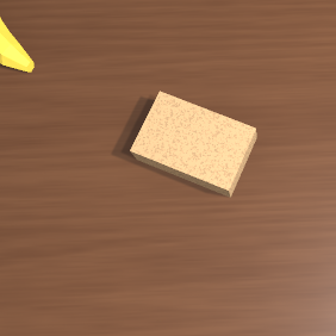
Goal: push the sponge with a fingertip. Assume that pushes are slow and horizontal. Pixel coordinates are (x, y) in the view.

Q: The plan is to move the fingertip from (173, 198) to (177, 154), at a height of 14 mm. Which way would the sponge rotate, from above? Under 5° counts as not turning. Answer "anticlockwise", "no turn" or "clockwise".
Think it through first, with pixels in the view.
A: In the view, it goes mostly up.
The center of mass is at (195, 144).
The push's line passes left of the center of mass.
Pushing up, left of the center of mass, turns it clockwise.
Answer: clockwise
